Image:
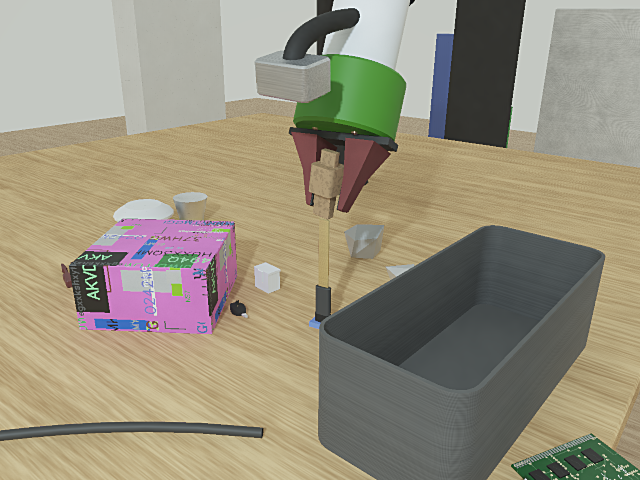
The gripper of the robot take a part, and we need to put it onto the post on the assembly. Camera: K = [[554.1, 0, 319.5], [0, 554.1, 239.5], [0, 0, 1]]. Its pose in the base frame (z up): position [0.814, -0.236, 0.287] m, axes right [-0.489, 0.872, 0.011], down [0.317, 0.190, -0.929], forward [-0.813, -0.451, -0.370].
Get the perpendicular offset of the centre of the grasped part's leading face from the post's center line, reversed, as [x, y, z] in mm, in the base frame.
[0.0, 1.4, 0.0]

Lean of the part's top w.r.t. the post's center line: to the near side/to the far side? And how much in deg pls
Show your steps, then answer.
If it were straight, the part would be seen about 71° from end-on
It's seen about 68° from end-on
Its top leans 71 - 68 = 3° to the near side, so its leading end points to the far side
So: near side, 3°

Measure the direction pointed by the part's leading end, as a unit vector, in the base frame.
[0.00, -0.11, -0.99]

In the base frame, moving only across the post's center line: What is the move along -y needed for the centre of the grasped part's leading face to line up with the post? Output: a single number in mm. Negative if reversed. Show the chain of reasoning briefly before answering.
Move right ≈ 1.2 mm, along [-0.48, 0.88, 0.00]
Move to the far side ≈ -0.7 mm, along [-0.88, -0.48, 0.00]
y: 1.2 × 0.88 + -0.7 × -0.48 = 1.4 mm
So: -1.4

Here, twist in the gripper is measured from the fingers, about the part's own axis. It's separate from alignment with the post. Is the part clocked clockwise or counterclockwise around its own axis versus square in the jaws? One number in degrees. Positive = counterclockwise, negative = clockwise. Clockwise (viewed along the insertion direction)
-7

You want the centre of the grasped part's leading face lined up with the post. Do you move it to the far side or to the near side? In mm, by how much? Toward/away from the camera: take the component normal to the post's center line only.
Hard to tell from this view: somewhere between 3.0 mm to the near side and 8.0 mm to the far side. A closer look or another angle would help.

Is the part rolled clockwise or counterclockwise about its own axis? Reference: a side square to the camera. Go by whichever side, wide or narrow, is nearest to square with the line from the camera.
clockwise
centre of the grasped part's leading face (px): x=322, y=215
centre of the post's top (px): x=324, y=219
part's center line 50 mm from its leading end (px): x=330, y=155
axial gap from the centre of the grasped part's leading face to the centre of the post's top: 2.8 mm
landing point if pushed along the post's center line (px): x=322, y=218
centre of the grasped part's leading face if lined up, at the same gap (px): x=324, y=215
